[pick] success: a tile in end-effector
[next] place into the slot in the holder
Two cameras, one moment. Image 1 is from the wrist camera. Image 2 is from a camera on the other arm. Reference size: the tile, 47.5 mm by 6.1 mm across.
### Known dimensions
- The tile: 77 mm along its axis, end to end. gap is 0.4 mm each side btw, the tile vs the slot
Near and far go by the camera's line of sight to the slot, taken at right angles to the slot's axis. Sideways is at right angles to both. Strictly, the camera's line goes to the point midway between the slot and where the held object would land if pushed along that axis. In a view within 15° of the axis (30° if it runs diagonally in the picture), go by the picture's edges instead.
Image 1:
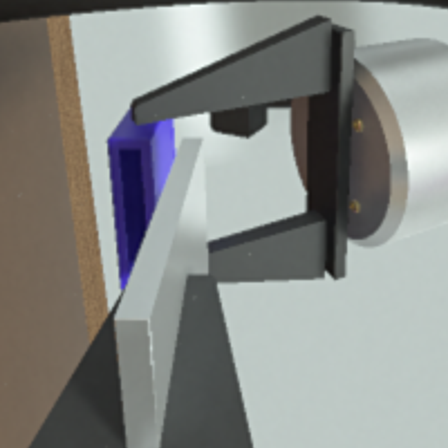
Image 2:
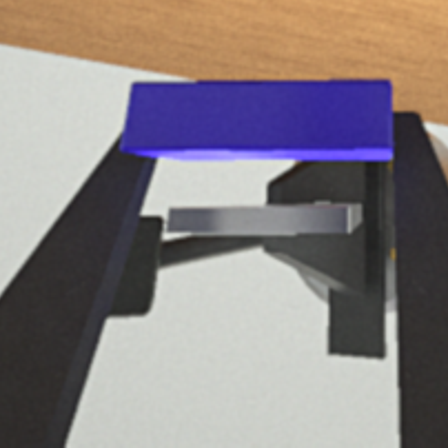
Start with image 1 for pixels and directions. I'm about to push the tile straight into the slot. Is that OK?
Not yet. Move the tile 17.1 mm left and 14.2 mm farther from the camera. Then guide it straight in.
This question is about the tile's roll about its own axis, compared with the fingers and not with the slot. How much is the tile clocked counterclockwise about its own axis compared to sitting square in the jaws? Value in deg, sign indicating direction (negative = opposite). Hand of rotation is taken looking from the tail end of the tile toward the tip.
0
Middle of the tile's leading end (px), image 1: [196, 208]
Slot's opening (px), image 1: [134, 218]
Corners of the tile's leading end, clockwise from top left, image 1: [182, 137], [203, 137], [208, 274], [189, 274]
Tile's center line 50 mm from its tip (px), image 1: [167, 322]
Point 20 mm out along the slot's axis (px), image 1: [118, 254]
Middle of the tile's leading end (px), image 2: [257, 220]
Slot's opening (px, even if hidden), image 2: [286, 131]
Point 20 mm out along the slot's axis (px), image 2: [296, 137]
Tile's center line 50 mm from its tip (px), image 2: [287, 214]
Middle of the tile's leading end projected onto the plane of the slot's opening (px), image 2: [252, 221]
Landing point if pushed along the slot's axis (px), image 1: [199, 198]
